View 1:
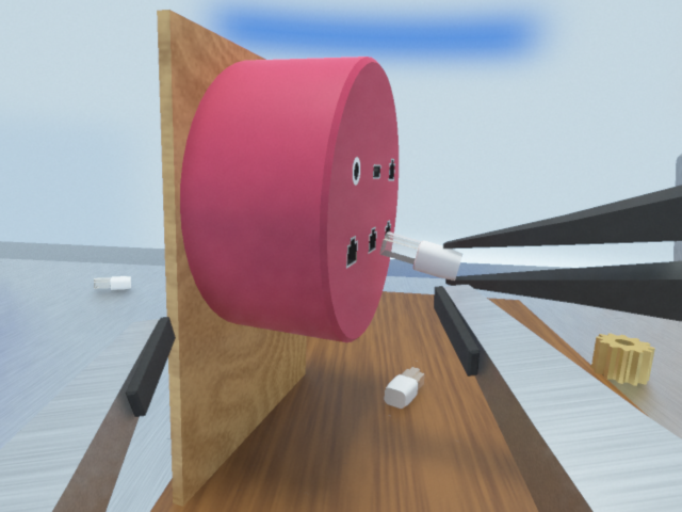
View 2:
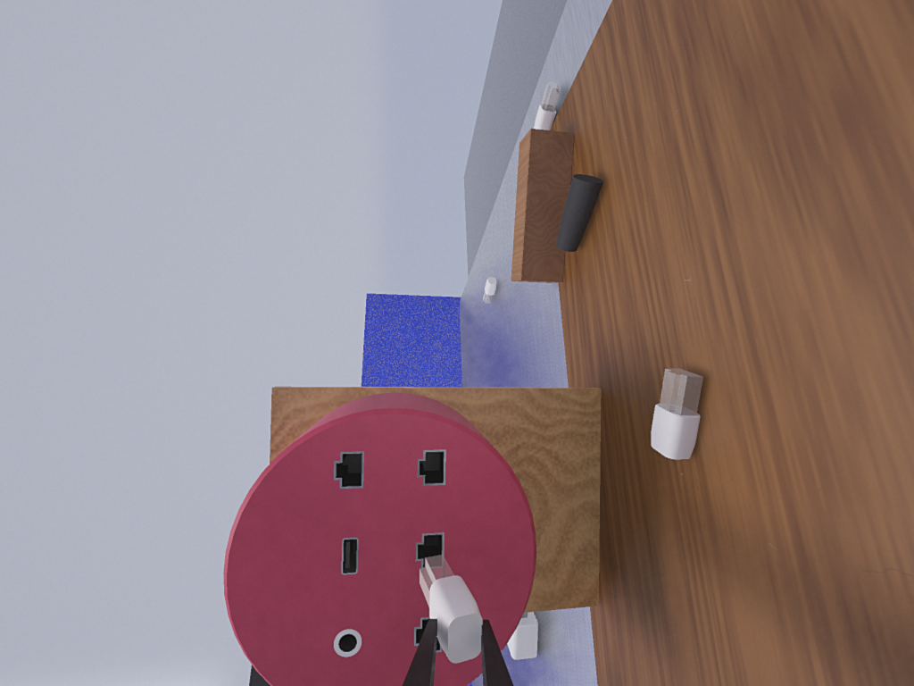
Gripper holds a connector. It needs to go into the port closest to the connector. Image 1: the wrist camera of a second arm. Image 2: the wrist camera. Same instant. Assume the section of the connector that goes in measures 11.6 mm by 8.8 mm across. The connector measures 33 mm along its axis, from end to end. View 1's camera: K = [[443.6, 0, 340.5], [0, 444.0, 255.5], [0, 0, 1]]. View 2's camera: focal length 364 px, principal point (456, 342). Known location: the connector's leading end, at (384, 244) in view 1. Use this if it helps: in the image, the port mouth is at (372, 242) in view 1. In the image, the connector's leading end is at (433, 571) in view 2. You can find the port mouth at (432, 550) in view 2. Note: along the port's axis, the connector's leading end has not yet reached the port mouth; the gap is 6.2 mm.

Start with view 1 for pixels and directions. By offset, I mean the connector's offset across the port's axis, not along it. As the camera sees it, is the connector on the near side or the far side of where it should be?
the near side
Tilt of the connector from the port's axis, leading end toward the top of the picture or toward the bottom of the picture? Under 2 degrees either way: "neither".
up
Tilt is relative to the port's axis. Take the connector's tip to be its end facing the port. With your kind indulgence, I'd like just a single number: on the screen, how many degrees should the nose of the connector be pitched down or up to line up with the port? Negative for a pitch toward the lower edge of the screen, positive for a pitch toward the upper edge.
-11°
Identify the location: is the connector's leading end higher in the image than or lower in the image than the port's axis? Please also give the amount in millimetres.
0.7 mm lower
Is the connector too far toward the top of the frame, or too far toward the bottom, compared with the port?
Too far toward the bottom
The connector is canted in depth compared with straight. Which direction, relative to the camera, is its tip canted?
Toward the camera
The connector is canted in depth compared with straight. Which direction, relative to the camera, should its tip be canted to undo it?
Away from the camera
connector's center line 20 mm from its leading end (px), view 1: (429, 258)
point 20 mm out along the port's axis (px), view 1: (417, 246)
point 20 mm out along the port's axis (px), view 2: (437, 584)
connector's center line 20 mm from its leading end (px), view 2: (451, 608)
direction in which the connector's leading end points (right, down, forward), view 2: [-0.33, 0.02, 0.94]
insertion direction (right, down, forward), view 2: [-0.15, 0.02, 0.99]
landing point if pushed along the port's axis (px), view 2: (432, 562)
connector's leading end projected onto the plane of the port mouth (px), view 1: (370, 243)
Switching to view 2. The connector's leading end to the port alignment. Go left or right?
right
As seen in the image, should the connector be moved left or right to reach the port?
Right
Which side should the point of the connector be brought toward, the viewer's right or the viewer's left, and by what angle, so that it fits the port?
The viewer's right, 11°
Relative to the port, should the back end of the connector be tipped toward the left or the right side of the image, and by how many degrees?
Toward the left side, 11 degrees
